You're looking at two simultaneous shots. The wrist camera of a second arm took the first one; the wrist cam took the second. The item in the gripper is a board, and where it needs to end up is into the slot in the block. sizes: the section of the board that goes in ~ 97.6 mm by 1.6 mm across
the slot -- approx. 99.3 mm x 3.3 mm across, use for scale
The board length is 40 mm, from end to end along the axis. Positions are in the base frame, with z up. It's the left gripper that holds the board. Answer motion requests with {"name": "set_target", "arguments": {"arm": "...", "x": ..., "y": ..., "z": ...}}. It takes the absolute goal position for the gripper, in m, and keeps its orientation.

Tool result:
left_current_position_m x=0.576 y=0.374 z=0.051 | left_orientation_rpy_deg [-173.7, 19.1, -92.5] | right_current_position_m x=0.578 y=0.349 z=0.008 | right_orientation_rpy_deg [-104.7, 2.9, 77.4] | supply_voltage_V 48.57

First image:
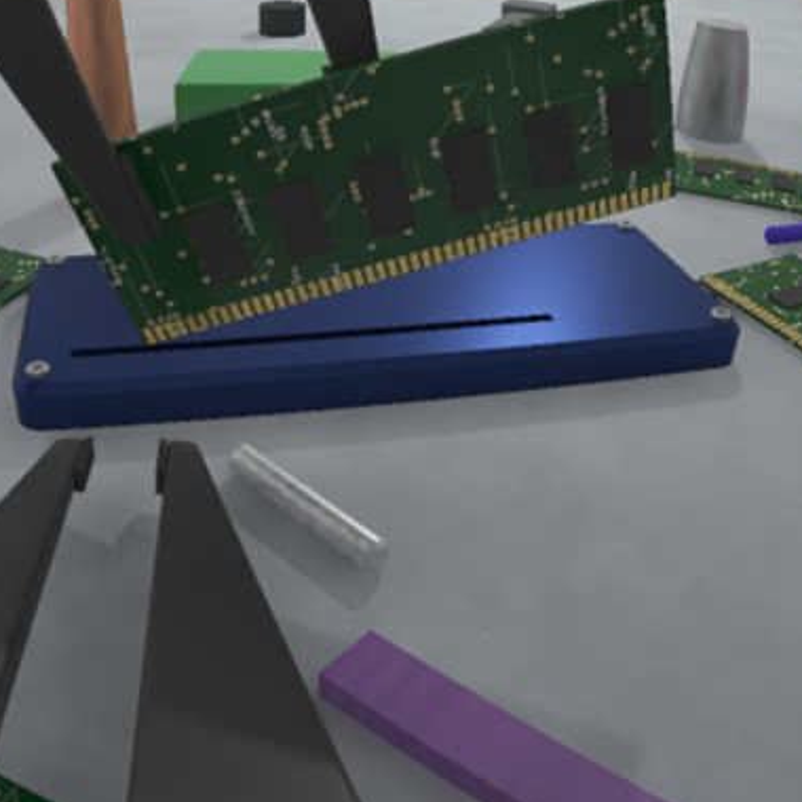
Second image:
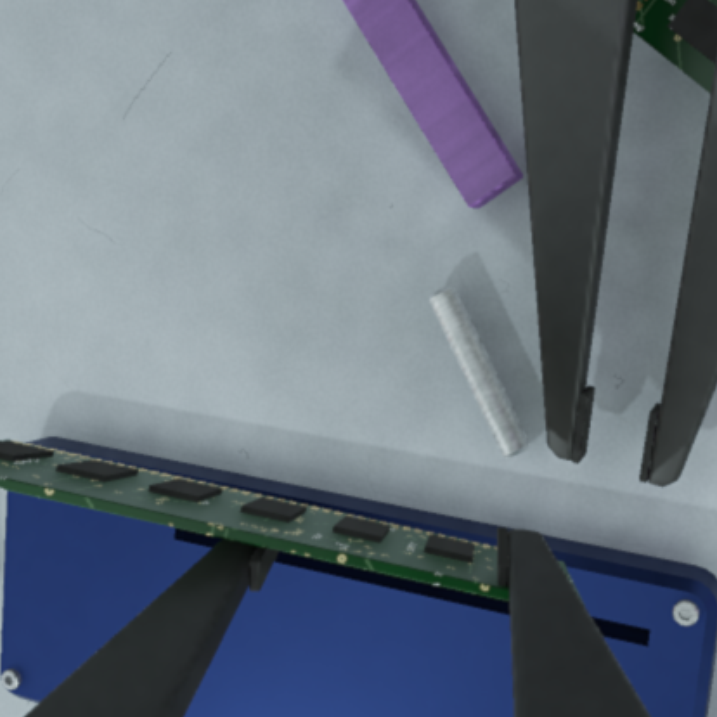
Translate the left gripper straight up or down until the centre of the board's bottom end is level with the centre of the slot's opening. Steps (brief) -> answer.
Now at x=0.576 y=0.374 z=0.051
Move by x=0.000 y=0.000 z=-0.023
x: 0.576 + 0.000 = 0.576
y: 0.374 + 0.000 = 0.374
z: 0.051 - 0.023 = 0.028
So: {"name": "set_target", "arguments": {"arm": "left", "x": 0.576, "y": 0.374, "z": 0.028}}
